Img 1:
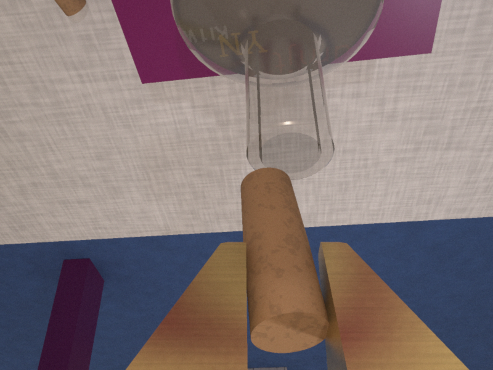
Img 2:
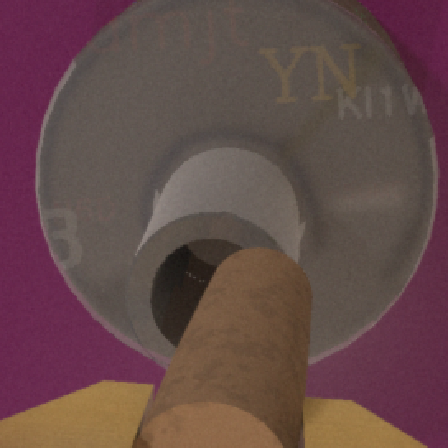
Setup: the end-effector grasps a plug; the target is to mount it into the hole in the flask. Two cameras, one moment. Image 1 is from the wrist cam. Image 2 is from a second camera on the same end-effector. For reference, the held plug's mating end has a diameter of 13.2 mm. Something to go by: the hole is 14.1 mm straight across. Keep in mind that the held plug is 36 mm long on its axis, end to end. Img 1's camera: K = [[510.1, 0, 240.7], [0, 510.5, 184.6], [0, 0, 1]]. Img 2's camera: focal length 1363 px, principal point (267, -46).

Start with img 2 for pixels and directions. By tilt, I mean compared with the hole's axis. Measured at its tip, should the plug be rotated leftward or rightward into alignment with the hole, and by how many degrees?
Leftward, 4.0°
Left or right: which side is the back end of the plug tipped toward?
Left
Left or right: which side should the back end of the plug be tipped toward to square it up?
Right
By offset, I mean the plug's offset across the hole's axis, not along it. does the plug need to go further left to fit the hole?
yes
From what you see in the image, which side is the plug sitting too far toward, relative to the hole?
The right
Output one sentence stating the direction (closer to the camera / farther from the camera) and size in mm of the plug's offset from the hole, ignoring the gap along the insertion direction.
The plug is 3.4 mm closer to the camera.
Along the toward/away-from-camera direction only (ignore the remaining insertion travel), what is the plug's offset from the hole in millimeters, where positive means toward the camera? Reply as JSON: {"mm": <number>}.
{"mm": 3.4}
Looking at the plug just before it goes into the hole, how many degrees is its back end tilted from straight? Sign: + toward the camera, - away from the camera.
-7.4°
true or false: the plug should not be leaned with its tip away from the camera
false
